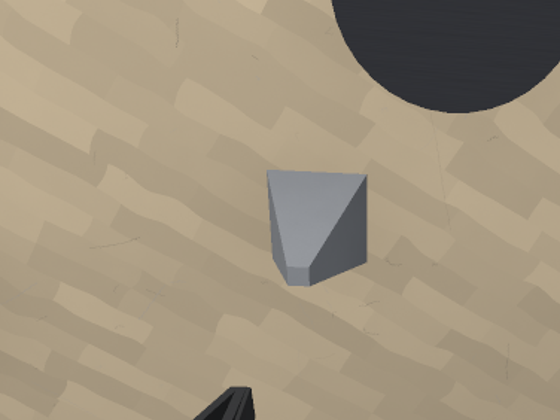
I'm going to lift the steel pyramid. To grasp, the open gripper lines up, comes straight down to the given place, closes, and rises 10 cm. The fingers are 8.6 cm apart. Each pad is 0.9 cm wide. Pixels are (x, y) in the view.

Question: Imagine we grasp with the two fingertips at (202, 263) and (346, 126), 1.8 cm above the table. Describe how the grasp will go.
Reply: It slips out as the fingers close.
